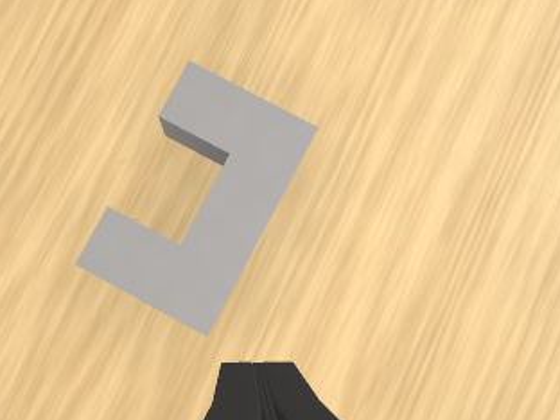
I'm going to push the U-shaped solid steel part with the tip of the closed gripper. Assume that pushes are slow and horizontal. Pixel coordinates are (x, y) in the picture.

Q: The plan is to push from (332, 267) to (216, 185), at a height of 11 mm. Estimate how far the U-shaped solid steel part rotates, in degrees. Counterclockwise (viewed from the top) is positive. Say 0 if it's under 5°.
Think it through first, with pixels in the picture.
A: In the picture, it goes mostly left.
The center of mass is at (207, 205).
The push's line passes above the center of mass.
Pushing left, above the center of mass, turns it counterclockwise.
Answer: 25
